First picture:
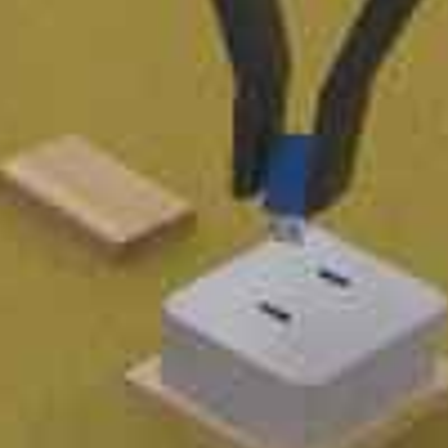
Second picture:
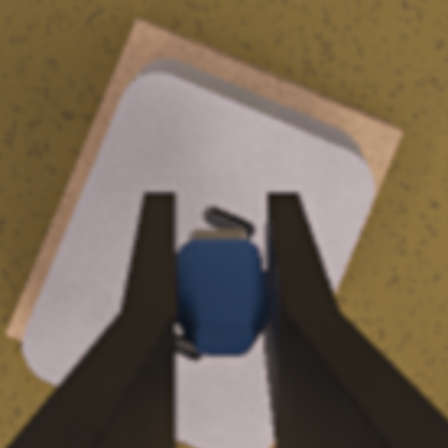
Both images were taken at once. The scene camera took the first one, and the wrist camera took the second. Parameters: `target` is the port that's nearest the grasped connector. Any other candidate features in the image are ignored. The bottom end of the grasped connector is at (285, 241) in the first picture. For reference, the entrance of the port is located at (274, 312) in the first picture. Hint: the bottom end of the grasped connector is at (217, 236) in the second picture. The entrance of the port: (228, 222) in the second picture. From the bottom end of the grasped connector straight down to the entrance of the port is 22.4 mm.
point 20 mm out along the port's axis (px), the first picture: (283, 240)
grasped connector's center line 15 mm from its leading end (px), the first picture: (293, 178)
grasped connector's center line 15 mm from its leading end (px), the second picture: (221, 295)
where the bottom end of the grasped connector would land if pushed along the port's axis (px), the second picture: (221, 200)
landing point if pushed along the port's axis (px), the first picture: (274, 322)
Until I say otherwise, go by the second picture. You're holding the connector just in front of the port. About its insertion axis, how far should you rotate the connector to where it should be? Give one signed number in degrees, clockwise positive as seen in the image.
+22°
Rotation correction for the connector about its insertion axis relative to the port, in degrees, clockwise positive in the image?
+22
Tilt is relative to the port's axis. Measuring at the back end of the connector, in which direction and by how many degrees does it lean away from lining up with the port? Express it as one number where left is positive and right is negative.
-4°
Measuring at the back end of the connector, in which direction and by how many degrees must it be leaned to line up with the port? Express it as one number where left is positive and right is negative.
+4°
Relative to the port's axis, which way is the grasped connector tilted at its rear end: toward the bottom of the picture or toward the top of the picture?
down
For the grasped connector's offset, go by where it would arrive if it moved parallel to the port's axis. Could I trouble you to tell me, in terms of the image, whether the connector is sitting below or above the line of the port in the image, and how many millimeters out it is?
Above, 3.6 mm
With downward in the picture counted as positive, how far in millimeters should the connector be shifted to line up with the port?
+3.6 mm
